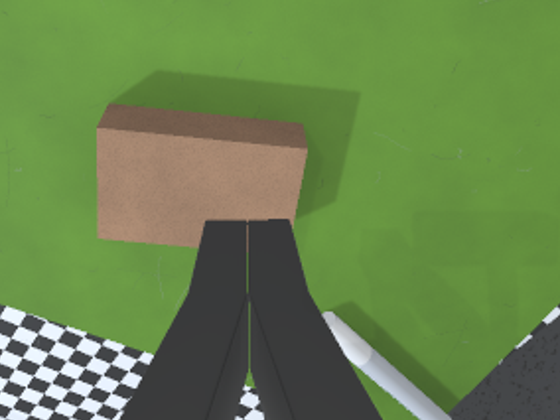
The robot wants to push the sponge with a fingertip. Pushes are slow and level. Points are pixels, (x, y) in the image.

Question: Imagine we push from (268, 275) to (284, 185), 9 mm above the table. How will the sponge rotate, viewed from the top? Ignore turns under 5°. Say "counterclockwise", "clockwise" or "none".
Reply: counterclockwise

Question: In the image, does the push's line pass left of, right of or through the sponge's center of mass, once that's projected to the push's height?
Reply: Right of it

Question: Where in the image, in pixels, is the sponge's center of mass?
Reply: (199, 181)

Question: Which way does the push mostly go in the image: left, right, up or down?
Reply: up
